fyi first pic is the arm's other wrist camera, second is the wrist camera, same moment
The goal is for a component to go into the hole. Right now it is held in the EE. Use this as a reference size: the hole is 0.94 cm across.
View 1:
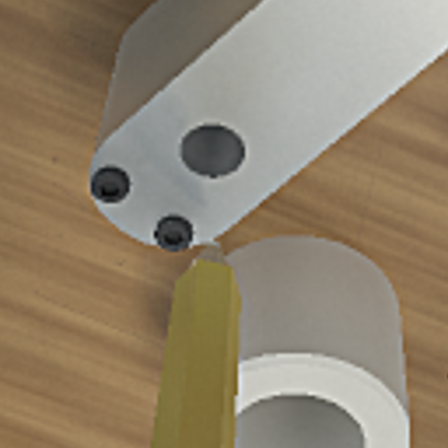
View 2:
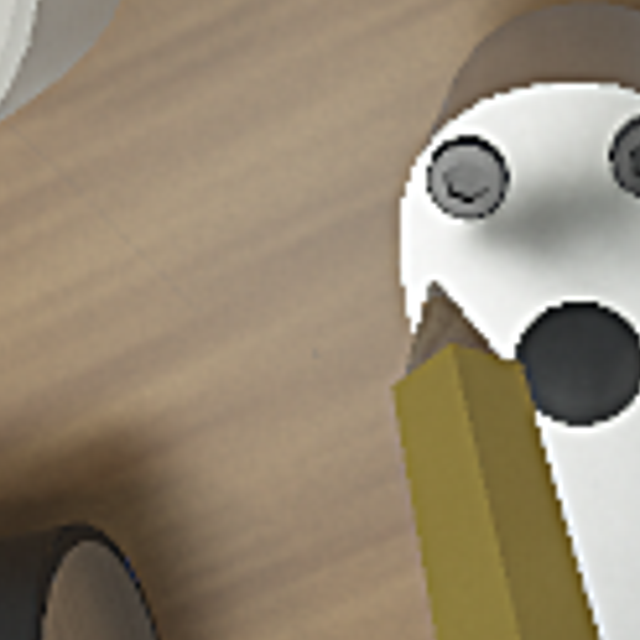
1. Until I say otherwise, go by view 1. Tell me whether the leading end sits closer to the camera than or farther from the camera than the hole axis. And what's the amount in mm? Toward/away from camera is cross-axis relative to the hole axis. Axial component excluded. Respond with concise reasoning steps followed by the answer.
View 1: leading end at (213, 241), hole at (212, 151)
View 2: leading end at (434, 286), hole at (579, 364)
Let g be the gap along the axis, d the offset away from view 1's camera, and s the offset to the right in view 1
s ≈ 1.4 mm
In view 1 it looks 12.7 mm out along the axis: 0.6 g + 0.8 d = 12.7
In view 2 it looks -4.4 mm out along the axis: 0.34 g - 0.6 d + 0.72 s = -4.4
Solving: g = 5.2 mm, d = 12.0 mm
So: farther, 12.0 mm

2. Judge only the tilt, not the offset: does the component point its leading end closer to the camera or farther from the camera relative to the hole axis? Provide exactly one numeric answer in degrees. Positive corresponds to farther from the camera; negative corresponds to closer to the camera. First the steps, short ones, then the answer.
If it were straight, the component would be seen about 40° from end-on
It's seen about 24° from end-on
Its rear end leans 40 - 24 = 16° closer to the camera, so its leading end points farther from the camera
So: 16

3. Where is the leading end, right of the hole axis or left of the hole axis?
right
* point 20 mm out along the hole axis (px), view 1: (202, 244)
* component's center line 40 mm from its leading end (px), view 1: (198, 389)
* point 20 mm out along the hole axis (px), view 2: (570, 476)
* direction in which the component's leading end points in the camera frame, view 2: [-0.20, -0.50, 0.84]
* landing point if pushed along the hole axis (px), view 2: (441, 263)
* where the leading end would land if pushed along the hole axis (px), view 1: (215, 218)

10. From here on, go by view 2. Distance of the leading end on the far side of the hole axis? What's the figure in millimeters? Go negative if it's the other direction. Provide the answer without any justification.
-5.3

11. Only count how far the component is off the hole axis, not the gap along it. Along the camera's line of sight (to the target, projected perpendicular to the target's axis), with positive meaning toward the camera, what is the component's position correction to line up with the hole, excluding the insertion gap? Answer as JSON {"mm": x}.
{"mm": -5.3}
